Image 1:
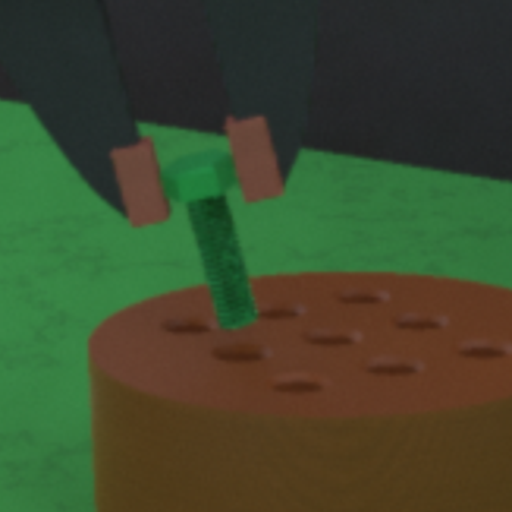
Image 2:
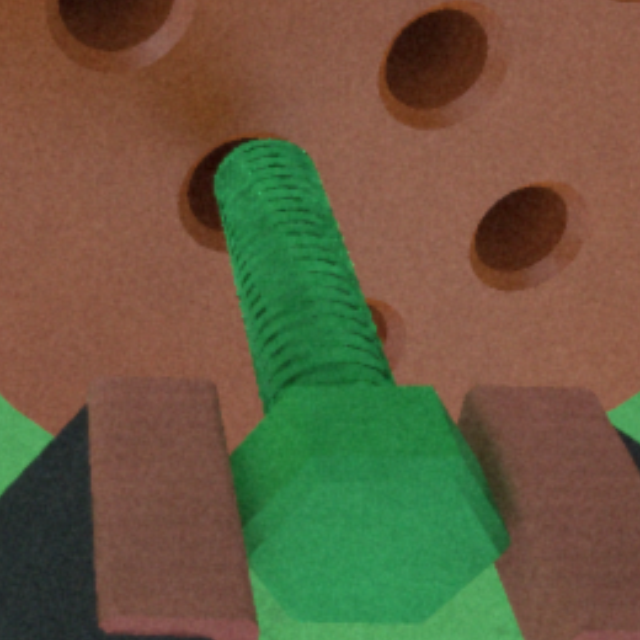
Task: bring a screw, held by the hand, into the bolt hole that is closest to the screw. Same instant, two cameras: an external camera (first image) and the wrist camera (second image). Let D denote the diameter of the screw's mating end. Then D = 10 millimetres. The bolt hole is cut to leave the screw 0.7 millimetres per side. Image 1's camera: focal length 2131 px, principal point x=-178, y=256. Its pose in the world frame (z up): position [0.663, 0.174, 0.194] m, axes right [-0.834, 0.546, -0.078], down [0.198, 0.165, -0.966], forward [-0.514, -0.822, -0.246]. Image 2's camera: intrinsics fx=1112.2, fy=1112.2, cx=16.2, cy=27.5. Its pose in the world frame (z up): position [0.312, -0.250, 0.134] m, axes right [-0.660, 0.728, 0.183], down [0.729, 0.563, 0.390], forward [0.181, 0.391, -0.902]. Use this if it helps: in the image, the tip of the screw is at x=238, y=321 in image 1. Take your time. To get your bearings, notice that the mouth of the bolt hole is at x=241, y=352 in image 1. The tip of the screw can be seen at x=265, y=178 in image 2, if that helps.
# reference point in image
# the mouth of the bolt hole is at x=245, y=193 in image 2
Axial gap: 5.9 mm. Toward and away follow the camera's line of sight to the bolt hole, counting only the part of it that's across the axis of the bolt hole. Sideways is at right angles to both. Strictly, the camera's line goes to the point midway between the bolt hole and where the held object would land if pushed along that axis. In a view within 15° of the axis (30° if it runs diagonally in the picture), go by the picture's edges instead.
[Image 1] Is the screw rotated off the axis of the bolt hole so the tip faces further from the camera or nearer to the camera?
further
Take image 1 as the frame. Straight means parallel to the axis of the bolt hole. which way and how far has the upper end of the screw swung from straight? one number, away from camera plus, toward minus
-4°
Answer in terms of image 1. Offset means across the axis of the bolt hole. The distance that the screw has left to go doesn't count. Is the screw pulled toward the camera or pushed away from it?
pushed
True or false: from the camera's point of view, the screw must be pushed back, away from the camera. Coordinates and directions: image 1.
False
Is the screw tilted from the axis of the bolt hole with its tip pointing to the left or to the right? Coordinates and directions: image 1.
right
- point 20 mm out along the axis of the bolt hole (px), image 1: x=238, y=269
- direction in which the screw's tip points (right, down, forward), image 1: [0.30, 0.92, 0.26]
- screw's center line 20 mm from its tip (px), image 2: x=308, y=327
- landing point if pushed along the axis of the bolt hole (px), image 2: x=242, y=148
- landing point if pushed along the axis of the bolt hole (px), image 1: x=239, y=345
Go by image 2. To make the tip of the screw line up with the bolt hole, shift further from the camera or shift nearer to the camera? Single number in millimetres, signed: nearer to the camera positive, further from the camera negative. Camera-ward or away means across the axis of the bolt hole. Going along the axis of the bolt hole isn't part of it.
-5
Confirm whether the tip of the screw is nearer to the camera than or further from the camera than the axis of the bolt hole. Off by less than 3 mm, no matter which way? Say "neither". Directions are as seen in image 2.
nearer
